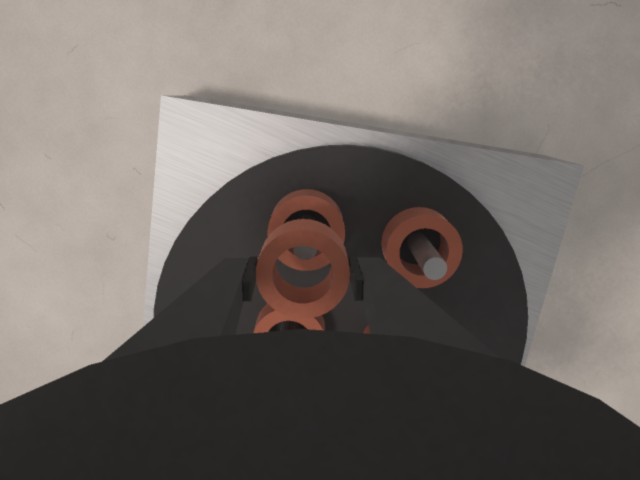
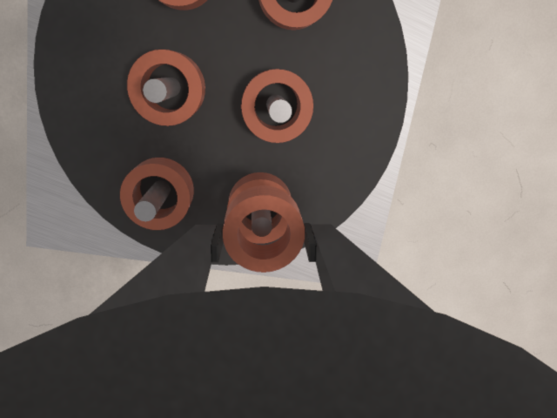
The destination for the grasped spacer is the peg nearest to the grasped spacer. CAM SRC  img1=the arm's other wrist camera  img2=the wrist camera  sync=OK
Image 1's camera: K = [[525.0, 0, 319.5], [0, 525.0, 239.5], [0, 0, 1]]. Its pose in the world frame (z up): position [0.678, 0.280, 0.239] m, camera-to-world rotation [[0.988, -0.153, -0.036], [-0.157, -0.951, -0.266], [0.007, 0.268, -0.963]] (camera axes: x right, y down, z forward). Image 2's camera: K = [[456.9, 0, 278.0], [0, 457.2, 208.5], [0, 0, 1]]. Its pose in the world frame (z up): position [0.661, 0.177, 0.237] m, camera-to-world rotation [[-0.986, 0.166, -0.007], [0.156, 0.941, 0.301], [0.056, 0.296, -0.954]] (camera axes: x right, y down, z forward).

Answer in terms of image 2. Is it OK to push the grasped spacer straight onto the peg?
Yes. It's lined up and straight, so guide it straight on.
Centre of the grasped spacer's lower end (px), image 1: (303, 261)
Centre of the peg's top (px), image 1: (305, 248)
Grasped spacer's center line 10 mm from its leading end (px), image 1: (303, 271)
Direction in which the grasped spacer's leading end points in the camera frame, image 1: [-0.01, -0.27, 0.96]
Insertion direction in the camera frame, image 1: [-0.01, -0.27, 0.96]
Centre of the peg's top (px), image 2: (261, 227)
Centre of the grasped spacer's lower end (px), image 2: (263, 222)
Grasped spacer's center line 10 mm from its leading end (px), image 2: (263, 231)
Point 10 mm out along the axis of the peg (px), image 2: (262, 236)
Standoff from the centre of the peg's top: 3 mm
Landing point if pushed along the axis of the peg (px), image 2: (262, 219)
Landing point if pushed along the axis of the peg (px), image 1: (304, 258)
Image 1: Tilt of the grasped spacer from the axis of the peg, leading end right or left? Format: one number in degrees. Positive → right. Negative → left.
-0.1
